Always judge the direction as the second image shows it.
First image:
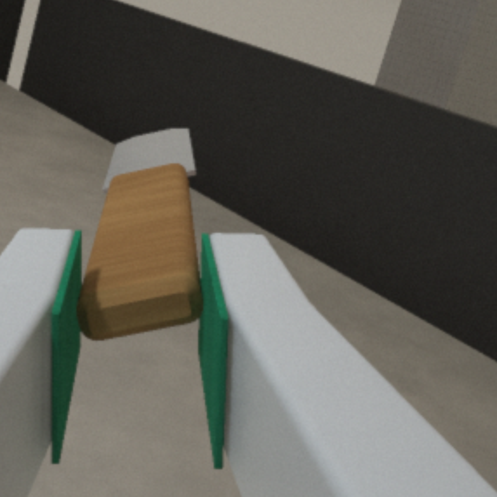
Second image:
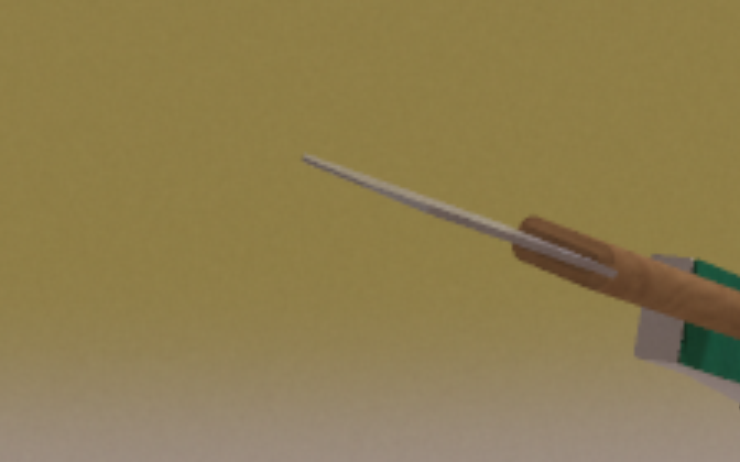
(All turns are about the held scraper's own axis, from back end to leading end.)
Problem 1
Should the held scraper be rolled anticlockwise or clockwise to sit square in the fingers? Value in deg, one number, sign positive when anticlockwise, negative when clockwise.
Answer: 14.0
